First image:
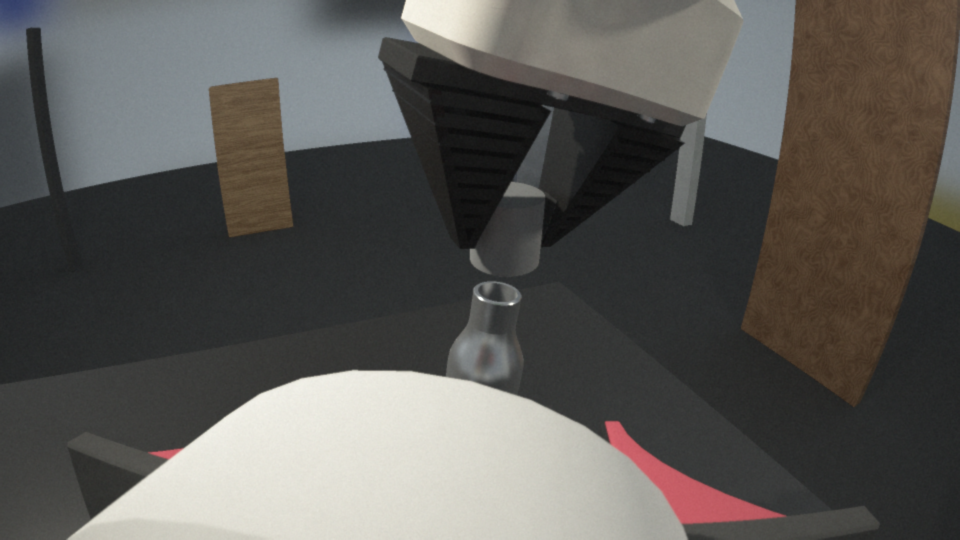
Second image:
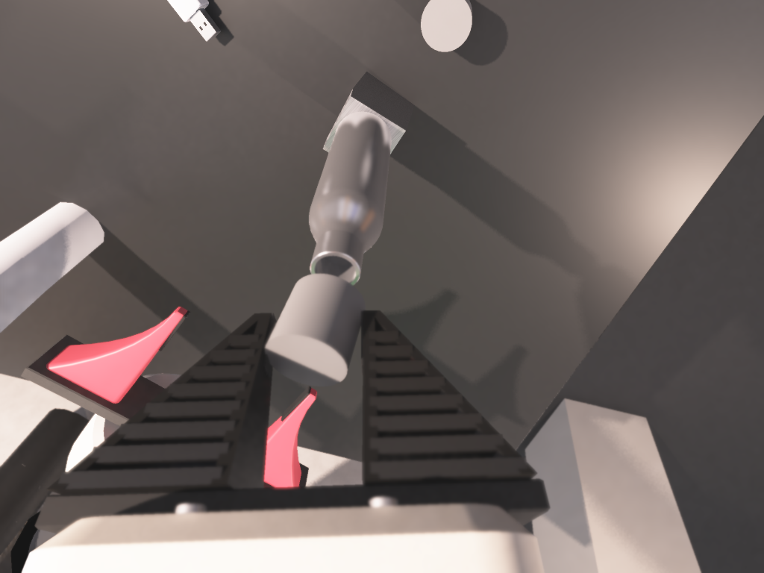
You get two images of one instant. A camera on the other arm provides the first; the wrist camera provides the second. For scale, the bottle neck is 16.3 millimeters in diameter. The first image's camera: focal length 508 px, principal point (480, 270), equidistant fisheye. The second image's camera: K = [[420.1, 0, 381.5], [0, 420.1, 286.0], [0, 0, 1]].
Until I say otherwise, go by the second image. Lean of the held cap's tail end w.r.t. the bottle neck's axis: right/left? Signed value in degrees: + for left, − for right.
7
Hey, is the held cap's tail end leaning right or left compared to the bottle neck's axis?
Left
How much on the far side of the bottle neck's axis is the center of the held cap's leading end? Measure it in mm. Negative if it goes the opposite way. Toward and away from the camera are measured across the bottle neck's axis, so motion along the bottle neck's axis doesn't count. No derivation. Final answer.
0.6
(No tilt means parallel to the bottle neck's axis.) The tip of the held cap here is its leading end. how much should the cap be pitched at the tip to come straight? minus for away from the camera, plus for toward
-3°
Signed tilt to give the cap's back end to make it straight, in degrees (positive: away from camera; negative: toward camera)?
-3°
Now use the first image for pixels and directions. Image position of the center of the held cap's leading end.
(504, 259)
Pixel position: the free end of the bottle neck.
(497, 292)
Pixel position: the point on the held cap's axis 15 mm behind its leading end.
(507, 217)
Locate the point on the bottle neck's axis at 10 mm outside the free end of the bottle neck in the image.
(502, 265)
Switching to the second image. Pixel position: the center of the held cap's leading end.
(329, 300)
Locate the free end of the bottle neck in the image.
(335, 271)
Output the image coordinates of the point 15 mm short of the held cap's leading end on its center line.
(314, 339)
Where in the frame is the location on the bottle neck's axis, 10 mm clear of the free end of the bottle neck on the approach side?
(330, 293)
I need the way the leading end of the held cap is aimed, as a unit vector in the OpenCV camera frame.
[0.19, -0.69, 0.70]
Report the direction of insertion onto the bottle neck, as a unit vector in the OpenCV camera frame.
[0.06, -0.69, 0.72]
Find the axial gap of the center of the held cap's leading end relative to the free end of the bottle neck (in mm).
12.4
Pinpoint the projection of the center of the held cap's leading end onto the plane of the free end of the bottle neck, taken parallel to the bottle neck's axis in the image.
(335, 273)
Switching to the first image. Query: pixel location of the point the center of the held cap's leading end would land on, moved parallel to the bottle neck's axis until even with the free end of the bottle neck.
(498, 293)
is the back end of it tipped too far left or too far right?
left
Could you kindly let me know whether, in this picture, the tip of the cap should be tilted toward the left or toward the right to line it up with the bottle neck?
The tip should be tilted toward the left.
